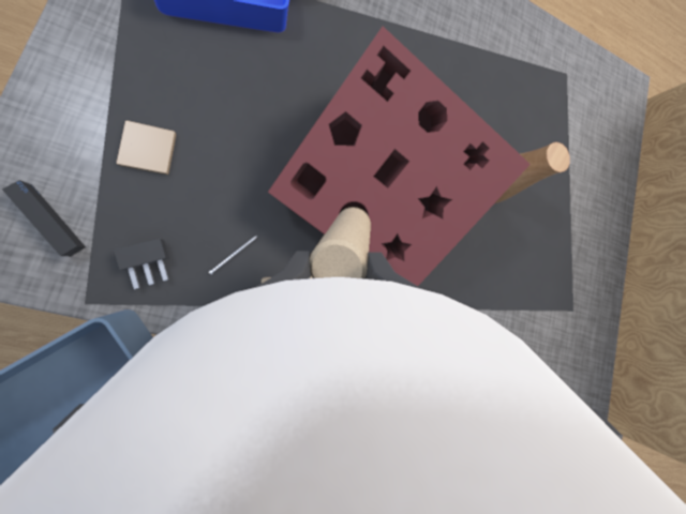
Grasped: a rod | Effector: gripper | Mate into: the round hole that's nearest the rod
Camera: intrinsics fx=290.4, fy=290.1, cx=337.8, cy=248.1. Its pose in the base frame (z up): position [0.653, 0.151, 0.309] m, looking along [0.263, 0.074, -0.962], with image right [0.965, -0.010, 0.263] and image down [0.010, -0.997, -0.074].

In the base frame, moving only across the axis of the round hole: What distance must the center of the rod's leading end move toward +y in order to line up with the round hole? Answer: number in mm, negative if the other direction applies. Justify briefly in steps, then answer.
Move to the right ≈ 2.5 mm, along [0.96, -0.01, 0.27]
Move toward the bottom of the picture ≈ 1.0 mm, along [0.09, -0.93, -0.35]
y: 2.5 × -0.01 + 1.0 × -0.93 = -1.0 mm
Final answer: -1.0
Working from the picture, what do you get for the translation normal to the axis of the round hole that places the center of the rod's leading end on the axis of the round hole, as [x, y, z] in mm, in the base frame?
[2.5, -0.9, 0.3]
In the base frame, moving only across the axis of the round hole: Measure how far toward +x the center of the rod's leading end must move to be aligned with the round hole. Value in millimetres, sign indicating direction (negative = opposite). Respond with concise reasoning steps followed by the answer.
Move to the right ≈ 2.5 mm, along [0.96, -0.01, 0.27]
Move toward the bottom of the picture ≈ 1.0 mm, along [0.09, -0.93, -0.35]
x: 2.5 × 0.96 + 1.0 × 0.09 = 2.5 mm
Final answer: +2.5
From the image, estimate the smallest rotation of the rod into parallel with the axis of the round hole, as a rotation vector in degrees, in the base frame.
[0, 6, 2]
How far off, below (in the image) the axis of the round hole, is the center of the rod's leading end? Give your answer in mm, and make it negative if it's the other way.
-1.0
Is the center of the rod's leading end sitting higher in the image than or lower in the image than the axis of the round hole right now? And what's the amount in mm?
higher, 1.0 mm
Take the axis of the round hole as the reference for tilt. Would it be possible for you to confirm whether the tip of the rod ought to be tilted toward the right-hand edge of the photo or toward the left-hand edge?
It ought to be tilted toward the left-hand edge.
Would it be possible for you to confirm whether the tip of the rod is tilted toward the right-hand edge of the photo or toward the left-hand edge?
It is tilted toward the right-hand edge.
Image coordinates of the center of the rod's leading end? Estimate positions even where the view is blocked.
[353, 224]
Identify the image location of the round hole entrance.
[353, 216]
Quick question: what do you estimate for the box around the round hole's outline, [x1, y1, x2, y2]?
[338, 201, 368, 230]
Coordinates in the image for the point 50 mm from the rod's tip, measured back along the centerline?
[347, 241]
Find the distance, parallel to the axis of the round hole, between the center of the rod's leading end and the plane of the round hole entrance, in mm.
Hard to tell from nearly end-on: roughly 28 to 56 mm. A side view would settle it.
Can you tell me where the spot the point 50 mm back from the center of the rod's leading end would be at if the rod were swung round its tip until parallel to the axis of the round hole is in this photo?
[356, 241]
